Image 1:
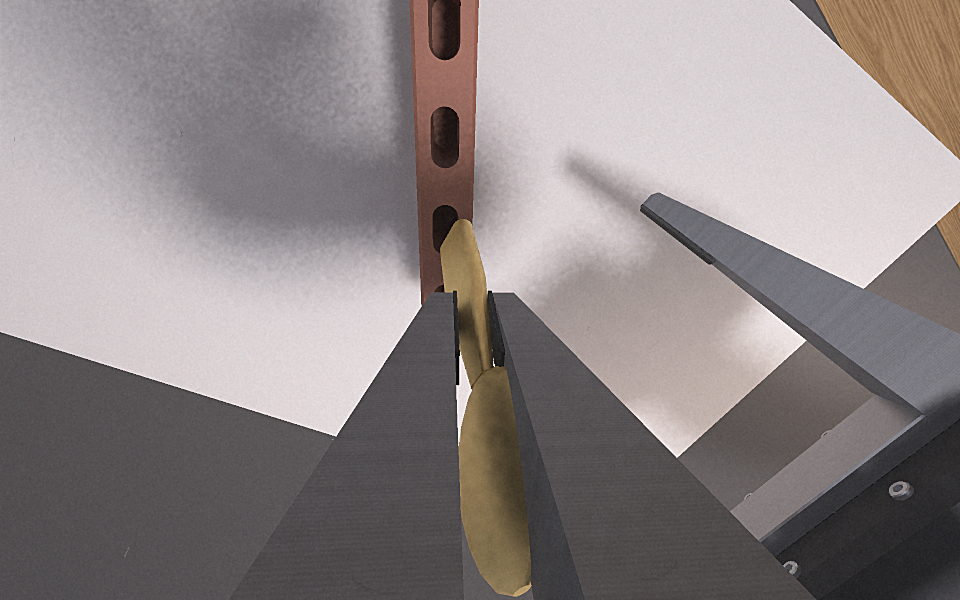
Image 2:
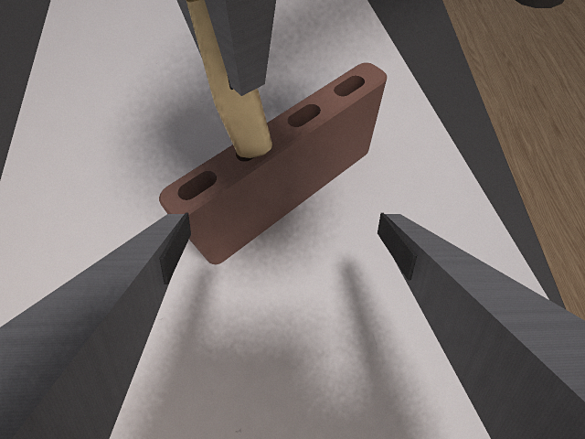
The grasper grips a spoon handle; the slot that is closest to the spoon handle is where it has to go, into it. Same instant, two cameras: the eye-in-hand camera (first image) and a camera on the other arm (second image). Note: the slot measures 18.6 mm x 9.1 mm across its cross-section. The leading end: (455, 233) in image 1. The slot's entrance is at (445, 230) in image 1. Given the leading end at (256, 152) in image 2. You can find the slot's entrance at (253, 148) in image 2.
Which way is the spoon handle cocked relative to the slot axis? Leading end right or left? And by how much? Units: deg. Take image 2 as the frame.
Right, 4 degrees

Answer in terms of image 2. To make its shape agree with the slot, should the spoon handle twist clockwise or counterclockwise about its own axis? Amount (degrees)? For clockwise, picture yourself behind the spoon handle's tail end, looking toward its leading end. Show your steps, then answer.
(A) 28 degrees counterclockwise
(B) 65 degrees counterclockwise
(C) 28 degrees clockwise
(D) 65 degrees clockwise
Across its leading end, its midline runs from (245, 155) to (266, 150)
Matched to the slot, that would run from (247, 159) to (264, 146)
So it's rolled about 28° clockwise
Final answer: A

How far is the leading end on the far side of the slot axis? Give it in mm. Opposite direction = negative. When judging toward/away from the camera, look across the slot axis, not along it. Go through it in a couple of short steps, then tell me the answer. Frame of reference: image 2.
Image 2: leading end at (256, 152), slot at (253, 148)
Image 1: leading end at (455, 233), slot at (445, 230)
Let g be the gap along the axis, d the offset away from image 2's camera, and s the offset to the right in image 2
s ≈ 0.6 mm
In image 2 it looks -2.2 mm out along the axis: 0.67 g + 0.75 d = -2.2
In image 1 it looks 3.4 mm across the axis (right is positive): -0.9 d + 0.43 s = 3.4
Solving: g = 0.6 mm, d = -3.5 mm
Final answer: -3.5

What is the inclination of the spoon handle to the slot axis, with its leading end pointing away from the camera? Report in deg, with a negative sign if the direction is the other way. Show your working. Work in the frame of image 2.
If it were straight, the spoon handle would be seen about 41° from end-on
It's seen about 35° from end-on
Its tail end leans 41 - 35 = 6° closer to the camera, so its leading end points farther from the camera
Final answer: 6

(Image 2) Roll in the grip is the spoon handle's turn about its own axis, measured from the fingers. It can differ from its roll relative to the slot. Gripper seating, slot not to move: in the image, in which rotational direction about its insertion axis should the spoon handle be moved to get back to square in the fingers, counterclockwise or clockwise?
Counterclockwise

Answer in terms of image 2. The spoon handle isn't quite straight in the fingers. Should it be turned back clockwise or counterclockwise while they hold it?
It should be turned back counterclockwise, 28 degrees.

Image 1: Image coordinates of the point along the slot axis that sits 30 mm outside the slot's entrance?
(445, 267)

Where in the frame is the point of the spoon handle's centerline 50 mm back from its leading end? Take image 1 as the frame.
(471, 322)

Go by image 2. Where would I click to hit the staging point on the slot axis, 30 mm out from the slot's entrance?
(241, 95)

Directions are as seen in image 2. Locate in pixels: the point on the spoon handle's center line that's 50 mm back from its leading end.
(224, 63)

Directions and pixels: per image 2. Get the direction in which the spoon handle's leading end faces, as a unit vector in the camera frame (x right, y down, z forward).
[0.09, 0.35, 0.93]

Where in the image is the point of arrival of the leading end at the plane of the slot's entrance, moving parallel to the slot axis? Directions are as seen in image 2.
(256, 153)

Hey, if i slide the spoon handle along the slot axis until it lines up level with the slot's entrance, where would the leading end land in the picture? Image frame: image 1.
(455, 233)
